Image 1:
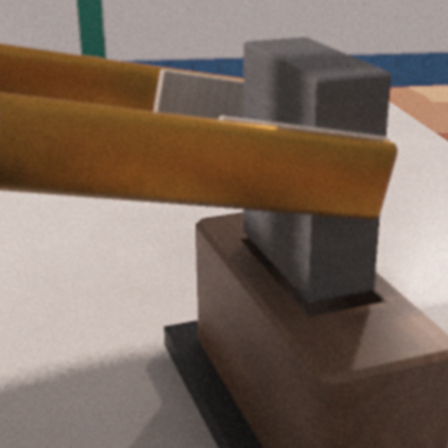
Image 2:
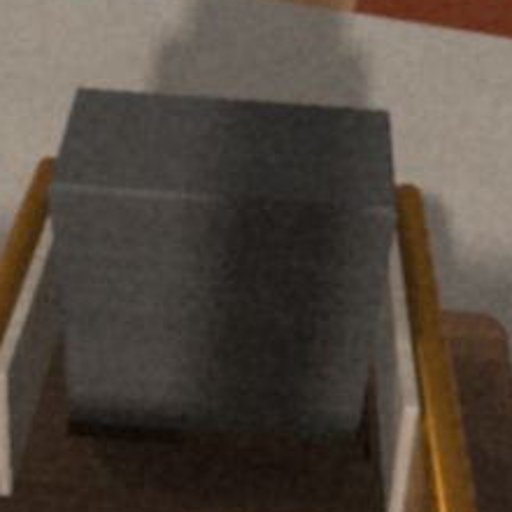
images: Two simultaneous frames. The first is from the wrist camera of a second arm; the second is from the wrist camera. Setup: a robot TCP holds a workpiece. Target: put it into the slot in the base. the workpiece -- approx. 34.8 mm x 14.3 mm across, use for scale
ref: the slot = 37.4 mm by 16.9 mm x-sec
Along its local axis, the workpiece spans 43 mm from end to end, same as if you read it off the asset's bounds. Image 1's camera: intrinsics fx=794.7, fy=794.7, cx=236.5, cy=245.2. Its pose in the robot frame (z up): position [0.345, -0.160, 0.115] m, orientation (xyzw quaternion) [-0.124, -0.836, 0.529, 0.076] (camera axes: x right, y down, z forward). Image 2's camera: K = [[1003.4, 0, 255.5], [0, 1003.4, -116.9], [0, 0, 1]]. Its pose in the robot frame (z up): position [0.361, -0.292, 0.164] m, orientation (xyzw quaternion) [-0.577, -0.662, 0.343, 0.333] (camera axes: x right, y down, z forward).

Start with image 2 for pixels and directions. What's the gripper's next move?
It's lined up and straight, so push it straight in.
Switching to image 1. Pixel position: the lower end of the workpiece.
(304,260)
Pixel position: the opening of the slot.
(307,268)
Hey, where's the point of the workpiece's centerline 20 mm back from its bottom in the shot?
(307,170)
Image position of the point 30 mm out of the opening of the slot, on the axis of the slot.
(312,130)
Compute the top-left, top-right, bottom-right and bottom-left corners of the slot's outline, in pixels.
(239,239), (307,228), (387,301), (308,317)
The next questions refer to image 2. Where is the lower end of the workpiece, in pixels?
(217,378)
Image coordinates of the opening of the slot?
(223,382)
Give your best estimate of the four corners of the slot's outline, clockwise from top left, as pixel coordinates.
(92,312), (365,333), (370,460), (65,435)
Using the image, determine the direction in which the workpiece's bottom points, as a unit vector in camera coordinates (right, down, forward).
[-0.05, 0.84, 0.54]
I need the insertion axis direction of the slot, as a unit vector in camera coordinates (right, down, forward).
[-0.05, 0.84, 0.54]
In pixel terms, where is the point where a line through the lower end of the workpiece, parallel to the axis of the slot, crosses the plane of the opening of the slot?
(217,385)
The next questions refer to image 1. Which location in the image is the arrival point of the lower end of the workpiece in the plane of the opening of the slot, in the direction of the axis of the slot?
(303,266)
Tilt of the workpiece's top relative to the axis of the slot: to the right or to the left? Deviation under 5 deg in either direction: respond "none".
none
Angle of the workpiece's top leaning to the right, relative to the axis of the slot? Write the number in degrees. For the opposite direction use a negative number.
0.0
